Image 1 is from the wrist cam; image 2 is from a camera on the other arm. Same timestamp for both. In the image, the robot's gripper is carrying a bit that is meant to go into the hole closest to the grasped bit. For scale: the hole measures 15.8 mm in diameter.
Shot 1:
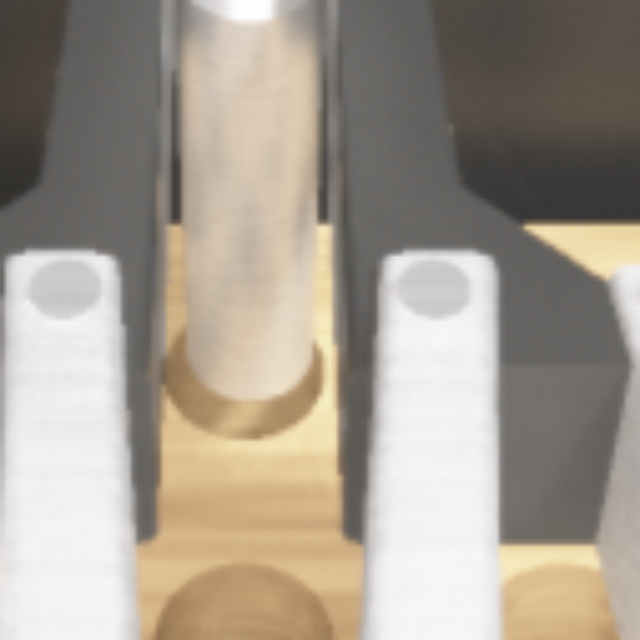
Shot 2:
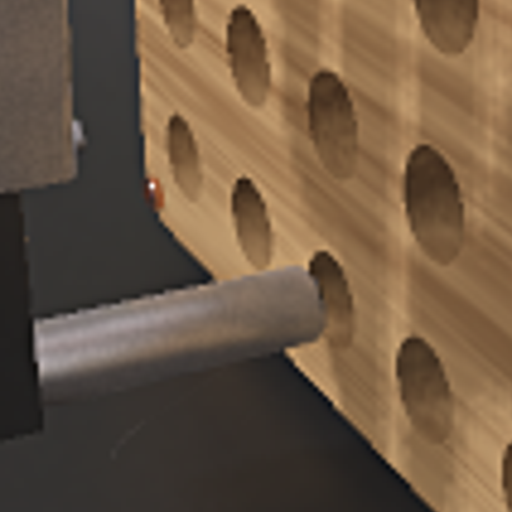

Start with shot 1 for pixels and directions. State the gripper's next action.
It's lined up and straight, so push it straight in.
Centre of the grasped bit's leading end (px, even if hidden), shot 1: [250, 354]
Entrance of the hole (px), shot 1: [244, 370]
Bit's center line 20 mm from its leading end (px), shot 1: [250, 224]
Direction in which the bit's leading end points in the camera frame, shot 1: [0.00, 0.74, 0.67]
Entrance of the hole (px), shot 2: [330, 300]
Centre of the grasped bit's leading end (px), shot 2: [312, 302]
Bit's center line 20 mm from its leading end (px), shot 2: [189, 330]
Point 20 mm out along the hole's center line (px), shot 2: [209, 329]
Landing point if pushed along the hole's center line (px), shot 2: [329, 298]
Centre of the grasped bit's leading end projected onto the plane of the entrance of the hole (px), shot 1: [250, 372]
